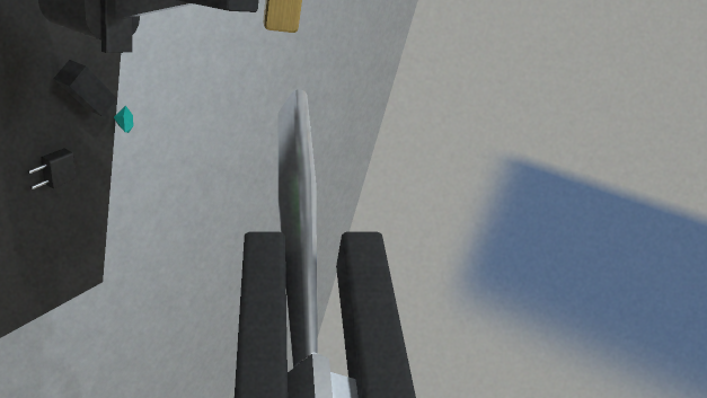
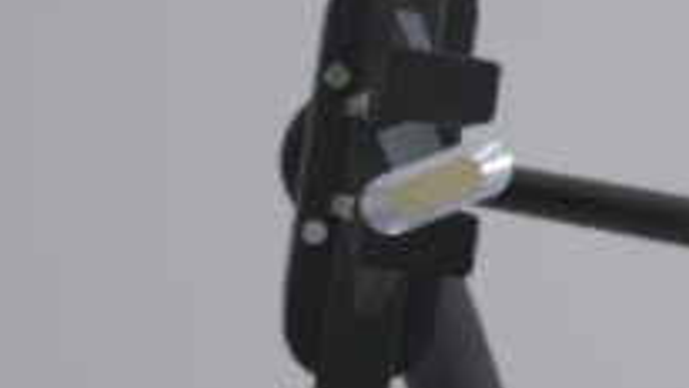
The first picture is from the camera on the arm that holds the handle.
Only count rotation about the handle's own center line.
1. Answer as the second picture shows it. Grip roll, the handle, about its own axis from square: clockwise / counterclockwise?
counterclockwise
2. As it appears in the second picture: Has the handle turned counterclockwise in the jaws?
yes
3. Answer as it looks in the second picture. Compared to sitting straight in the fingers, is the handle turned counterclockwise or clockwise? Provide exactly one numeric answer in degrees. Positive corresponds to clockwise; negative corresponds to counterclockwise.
-30.4
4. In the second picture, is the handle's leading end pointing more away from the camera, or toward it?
toward
